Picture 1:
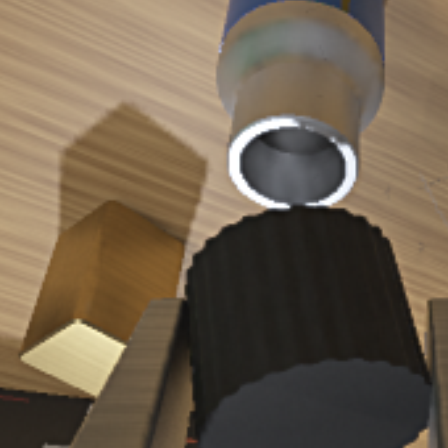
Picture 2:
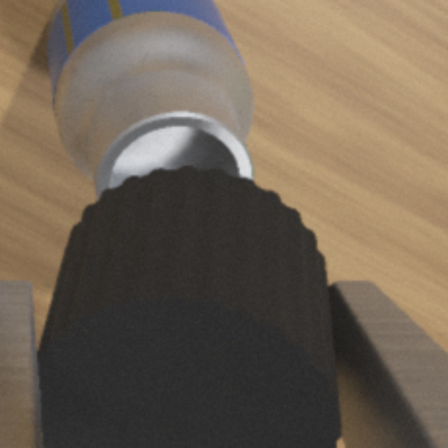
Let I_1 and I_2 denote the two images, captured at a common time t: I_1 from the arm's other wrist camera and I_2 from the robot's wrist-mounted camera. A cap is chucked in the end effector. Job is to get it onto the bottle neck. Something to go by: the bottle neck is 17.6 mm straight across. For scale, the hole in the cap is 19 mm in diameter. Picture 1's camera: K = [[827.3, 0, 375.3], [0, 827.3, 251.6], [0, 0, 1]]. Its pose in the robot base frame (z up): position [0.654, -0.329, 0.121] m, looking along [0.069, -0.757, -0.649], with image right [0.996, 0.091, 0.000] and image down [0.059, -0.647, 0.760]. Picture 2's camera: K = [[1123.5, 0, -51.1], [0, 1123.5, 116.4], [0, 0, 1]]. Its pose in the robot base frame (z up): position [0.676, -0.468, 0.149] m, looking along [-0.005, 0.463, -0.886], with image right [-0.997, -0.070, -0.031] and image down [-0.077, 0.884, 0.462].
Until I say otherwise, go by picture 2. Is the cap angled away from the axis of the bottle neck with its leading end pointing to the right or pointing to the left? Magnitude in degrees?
11 deg right
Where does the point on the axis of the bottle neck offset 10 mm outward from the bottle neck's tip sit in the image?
(188, 233)
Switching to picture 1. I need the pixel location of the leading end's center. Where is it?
(292, 278)
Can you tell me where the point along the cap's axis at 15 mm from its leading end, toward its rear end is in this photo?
(311, 385)
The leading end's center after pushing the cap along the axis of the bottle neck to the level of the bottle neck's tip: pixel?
(301, 170)
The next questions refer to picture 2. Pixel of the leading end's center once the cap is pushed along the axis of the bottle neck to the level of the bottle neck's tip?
(165, 180)
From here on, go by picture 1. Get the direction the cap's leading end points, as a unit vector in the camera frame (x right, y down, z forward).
[-0.20, -0.75, 0.63]
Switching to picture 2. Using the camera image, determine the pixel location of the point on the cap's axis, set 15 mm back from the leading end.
(182, 380)
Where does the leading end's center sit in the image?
(191, 278)
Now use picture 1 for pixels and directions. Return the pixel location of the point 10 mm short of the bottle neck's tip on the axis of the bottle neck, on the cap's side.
(287, 223)
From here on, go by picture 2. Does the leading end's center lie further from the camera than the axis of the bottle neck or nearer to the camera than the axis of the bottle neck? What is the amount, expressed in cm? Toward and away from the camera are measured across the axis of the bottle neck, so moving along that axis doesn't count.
0.07 cm nearer
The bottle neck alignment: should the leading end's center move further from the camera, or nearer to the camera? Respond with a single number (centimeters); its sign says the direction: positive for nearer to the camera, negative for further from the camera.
-0.07
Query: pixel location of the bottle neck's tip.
(174, 183)
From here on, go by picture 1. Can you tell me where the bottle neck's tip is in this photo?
(292, 168)
